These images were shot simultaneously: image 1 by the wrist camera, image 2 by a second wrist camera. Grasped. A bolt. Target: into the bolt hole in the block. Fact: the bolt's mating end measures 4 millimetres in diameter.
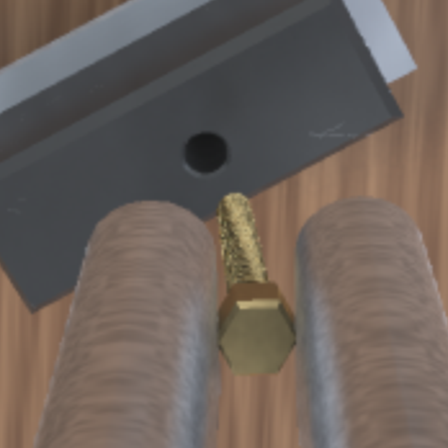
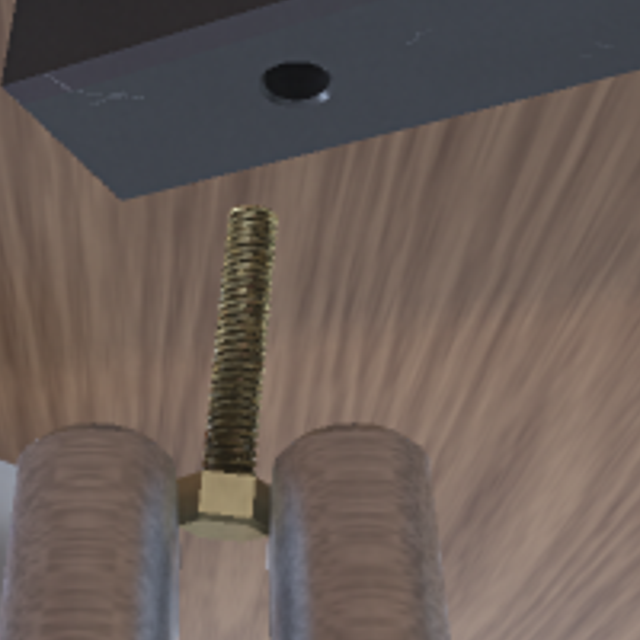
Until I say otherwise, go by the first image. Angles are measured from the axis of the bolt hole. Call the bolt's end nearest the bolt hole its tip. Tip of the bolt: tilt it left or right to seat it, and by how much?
Right by 4°

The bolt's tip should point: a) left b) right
b

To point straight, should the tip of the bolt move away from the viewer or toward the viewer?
toward

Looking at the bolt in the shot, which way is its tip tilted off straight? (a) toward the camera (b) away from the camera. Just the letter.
b

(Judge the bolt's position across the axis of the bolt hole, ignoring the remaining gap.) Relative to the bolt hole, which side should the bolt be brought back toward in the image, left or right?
Left
